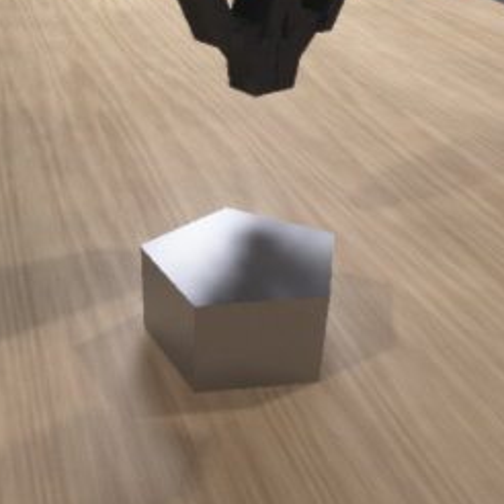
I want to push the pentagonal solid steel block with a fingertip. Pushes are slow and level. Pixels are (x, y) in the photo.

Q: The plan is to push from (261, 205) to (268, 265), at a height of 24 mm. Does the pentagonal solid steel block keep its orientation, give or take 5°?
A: No.
